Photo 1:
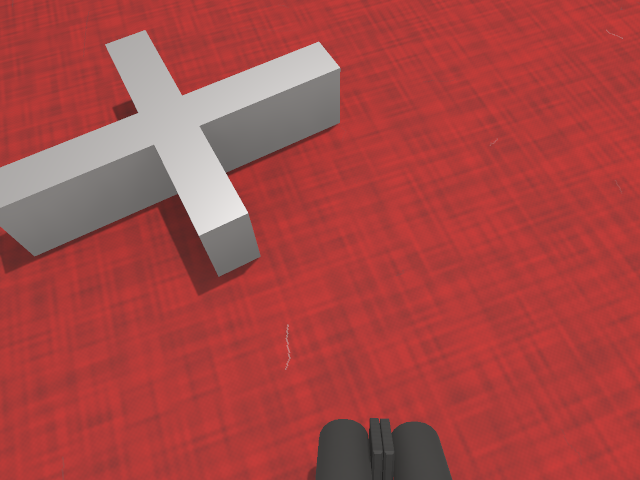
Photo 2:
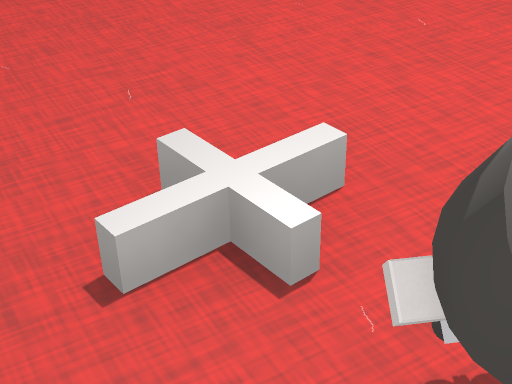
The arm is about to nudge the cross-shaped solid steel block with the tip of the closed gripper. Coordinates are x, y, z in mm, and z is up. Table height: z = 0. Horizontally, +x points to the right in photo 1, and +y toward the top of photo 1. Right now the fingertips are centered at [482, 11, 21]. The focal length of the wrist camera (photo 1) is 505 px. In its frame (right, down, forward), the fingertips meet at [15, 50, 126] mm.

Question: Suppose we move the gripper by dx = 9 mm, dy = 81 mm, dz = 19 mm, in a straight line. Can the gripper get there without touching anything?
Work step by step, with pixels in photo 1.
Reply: Path of the gripper's tip: [378, 438] to [396, 137]
Height above the table: 21 mm to 40 mm
Nothing is in the way.
Answer: Yes.
